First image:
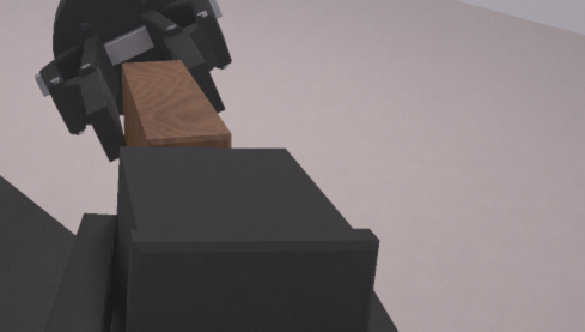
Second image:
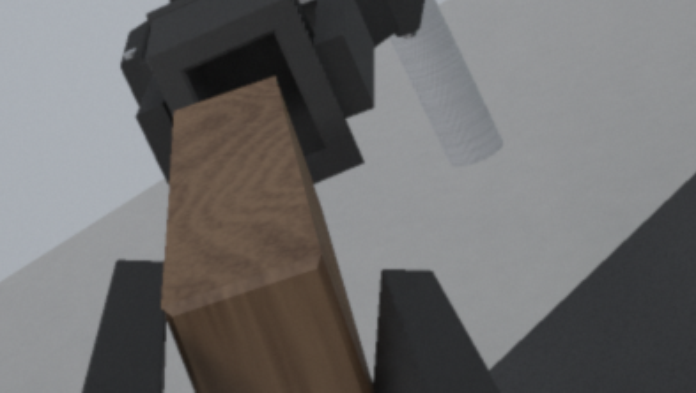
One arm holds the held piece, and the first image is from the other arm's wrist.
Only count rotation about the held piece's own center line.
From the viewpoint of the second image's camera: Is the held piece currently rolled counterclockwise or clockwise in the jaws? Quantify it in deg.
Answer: 22° counterclockwise
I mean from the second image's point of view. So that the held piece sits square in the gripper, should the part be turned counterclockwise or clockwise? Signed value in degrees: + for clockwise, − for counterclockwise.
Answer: 22
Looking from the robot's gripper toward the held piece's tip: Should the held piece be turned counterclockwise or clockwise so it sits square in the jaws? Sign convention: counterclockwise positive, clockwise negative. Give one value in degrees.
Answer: -22
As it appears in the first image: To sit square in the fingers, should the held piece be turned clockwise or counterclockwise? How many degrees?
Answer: 22° counterclockwise
